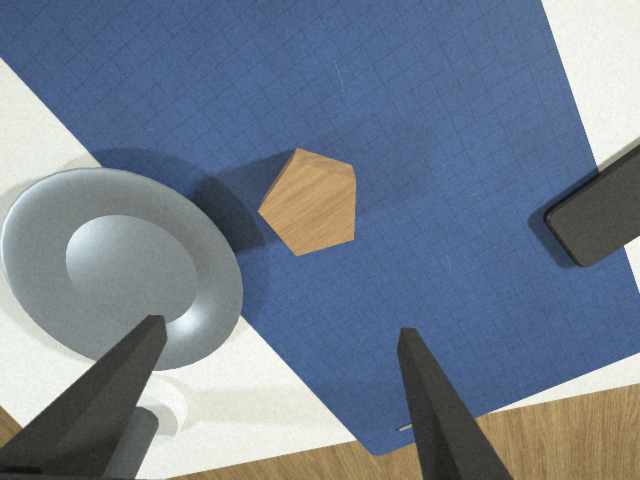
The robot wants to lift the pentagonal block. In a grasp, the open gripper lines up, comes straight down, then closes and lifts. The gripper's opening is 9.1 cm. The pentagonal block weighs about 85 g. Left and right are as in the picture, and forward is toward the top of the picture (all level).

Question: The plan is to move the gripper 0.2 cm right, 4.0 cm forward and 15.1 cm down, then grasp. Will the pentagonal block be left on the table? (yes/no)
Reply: yes

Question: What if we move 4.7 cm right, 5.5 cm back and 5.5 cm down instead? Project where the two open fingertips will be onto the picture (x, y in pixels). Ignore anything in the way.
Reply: [299, 341] and [451, 348]

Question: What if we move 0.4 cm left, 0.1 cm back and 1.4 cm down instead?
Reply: [169, 307] and [382, 318]
